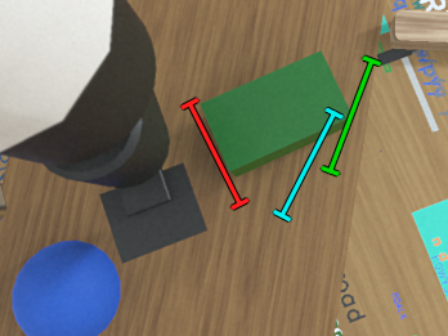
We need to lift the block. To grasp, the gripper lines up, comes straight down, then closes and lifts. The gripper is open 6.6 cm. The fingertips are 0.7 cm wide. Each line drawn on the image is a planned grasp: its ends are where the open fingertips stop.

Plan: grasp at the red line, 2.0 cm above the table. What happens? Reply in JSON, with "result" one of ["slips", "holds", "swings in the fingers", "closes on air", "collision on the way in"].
{"result": "holds"}
